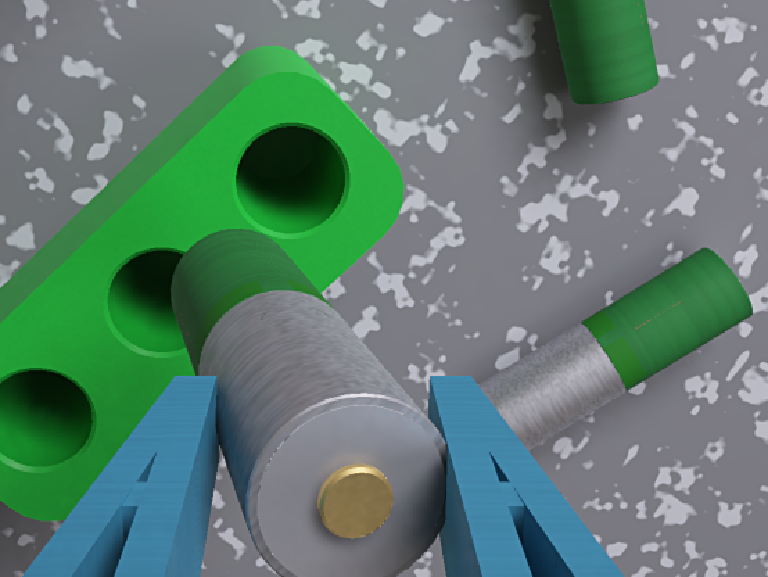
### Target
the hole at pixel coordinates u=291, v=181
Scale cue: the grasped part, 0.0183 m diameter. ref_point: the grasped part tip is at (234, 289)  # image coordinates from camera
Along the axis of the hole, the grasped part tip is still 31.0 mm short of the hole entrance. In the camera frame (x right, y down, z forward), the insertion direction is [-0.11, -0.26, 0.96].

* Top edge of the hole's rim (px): (290, 127)
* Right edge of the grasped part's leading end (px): (295, 285)
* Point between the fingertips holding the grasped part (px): (323, 416)
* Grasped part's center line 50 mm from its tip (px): (313, 427)
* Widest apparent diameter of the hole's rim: 110 px
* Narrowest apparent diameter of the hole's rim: 107 px
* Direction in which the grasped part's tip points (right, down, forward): [-0.24, -0.21, 0.95]
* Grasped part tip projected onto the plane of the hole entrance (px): (229, 231)
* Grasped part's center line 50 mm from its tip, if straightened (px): (246, 455)
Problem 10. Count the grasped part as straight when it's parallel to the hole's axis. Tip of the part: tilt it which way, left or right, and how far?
8° to the right
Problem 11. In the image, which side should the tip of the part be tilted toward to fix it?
Right
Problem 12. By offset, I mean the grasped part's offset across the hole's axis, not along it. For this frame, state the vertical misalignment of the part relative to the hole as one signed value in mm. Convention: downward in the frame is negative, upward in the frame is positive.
-9 mm
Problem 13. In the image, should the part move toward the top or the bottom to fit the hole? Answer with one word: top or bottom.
top
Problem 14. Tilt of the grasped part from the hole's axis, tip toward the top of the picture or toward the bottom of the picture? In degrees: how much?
Down, 3°
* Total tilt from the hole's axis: 8°
